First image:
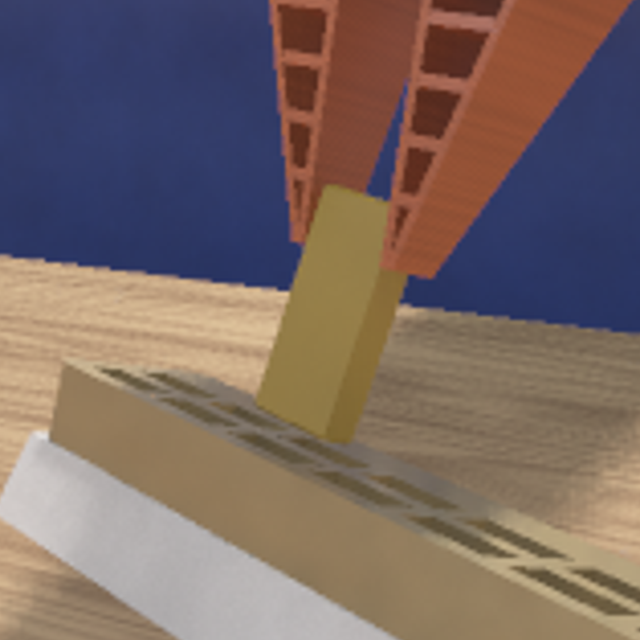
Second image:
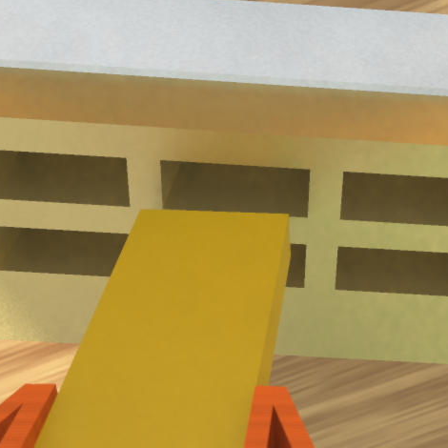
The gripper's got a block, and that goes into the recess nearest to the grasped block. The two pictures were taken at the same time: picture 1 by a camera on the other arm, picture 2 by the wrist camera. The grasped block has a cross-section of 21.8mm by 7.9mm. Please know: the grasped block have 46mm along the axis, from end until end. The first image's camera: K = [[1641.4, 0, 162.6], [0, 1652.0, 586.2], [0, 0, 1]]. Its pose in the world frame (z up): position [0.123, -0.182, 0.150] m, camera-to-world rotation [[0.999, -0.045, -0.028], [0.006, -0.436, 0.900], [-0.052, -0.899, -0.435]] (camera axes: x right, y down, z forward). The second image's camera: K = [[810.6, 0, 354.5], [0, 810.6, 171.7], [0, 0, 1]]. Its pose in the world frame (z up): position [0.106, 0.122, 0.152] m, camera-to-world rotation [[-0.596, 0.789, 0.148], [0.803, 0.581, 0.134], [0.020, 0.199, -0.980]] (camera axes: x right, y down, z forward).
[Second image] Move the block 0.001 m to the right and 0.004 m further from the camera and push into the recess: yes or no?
No. That move goes the wrong way. Swing the block's tail end 5° nearer to the camera, pivoting on its tip. Twist it 3° clockwise, as seen from its tail end. Move the block 0.001 m to the right and 0.004 m nearer to the camera. Then slide it straight in.

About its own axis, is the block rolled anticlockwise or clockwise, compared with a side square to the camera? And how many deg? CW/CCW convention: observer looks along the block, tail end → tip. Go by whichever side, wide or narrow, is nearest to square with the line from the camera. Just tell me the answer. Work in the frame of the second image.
anticlockwise, 18°
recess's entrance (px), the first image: [273, 447]
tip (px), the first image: [300, 426]
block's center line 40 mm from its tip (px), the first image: [366, 230]
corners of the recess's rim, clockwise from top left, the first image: [224, 431], [257, 433], [324, 465], [290, 462]
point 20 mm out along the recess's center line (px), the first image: [296, 349]
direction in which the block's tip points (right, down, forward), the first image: [-0.29, 0.92, 0.25]
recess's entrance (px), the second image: [235, 189]
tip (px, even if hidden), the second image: [217, 229]
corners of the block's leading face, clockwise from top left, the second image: [148, 210], [284, 214], [285, 248], [153, 243]
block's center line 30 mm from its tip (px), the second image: [170, 384]
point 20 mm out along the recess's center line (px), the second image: [215, 266]
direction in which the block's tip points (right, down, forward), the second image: [0.05, -0.56, 0.83]
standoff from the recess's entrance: 0.005 m
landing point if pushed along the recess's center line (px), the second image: [222, 211]
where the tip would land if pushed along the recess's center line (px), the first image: [295, 451]

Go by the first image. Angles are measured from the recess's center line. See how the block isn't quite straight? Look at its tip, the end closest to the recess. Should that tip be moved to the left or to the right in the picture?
Right

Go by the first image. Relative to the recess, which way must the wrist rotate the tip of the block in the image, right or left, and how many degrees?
Right, 5 degrees
